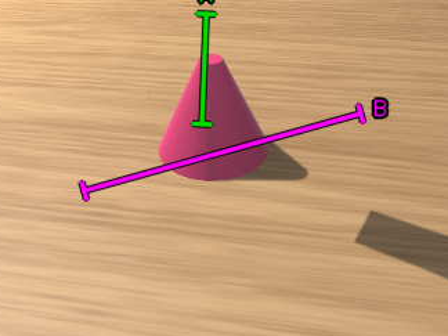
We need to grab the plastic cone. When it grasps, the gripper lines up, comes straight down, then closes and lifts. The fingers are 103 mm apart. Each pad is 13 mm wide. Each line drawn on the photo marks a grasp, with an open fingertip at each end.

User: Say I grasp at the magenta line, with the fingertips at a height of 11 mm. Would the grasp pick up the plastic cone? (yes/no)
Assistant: no
